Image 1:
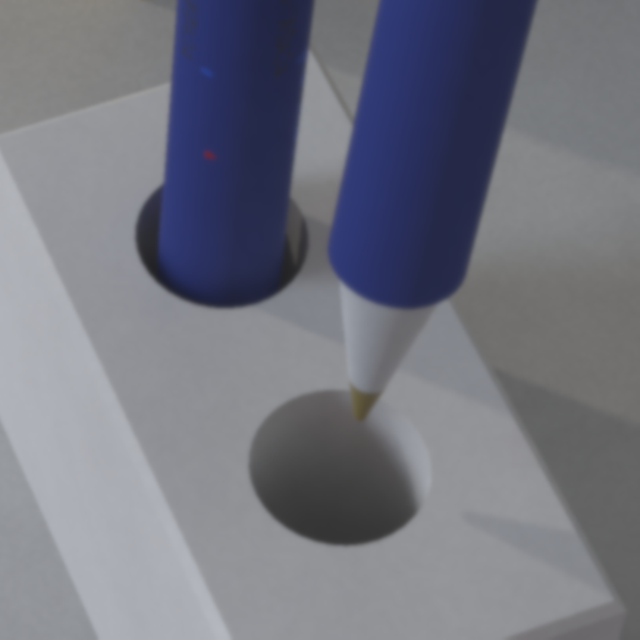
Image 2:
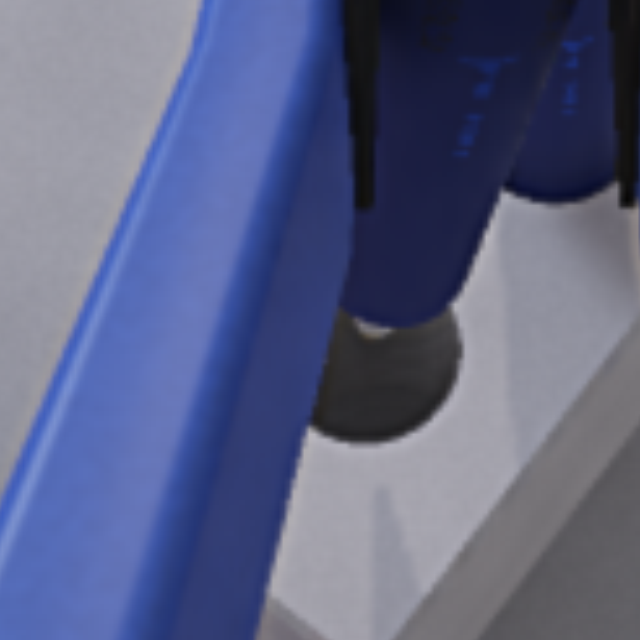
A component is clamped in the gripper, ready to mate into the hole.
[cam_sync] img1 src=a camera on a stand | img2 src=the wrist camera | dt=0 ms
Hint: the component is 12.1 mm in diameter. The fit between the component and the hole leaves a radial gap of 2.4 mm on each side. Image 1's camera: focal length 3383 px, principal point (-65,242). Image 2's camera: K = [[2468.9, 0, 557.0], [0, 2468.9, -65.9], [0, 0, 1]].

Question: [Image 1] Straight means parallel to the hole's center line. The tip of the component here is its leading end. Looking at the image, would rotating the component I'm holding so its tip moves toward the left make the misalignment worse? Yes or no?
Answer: Yes

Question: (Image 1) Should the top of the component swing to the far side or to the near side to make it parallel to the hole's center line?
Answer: near side

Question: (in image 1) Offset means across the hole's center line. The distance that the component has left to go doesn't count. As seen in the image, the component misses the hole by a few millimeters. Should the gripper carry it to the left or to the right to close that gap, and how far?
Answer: To the left, 1.0 mm

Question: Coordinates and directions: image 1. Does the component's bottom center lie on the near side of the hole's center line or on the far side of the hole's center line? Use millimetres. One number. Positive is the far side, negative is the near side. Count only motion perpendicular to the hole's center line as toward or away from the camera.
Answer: 0.4
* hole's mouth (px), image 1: (339,466)
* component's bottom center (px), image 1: (360,415)
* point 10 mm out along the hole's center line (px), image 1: (349,408)
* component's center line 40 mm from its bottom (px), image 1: (432,106)
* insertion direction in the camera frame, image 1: [0.01, 0.57, 0.82]
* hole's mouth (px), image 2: (367,351)
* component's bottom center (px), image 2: (370,333)
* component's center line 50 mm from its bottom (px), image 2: (433,121)
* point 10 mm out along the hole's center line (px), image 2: (361,318)
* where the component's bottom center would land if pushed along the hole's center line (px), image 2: (375,360)
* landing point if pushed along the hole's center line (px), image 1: (351,465)

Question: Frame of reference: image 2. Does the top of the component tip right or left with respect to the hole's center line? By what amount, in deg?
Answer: right, 8 degrees

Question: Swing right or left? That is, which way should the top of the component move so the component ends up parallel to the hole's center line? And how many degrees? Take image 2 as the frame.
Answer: left, 8 degrees

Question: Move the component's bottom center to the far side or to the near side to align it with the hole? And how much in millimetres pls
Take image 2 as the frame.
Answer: far side, 1.0 mm
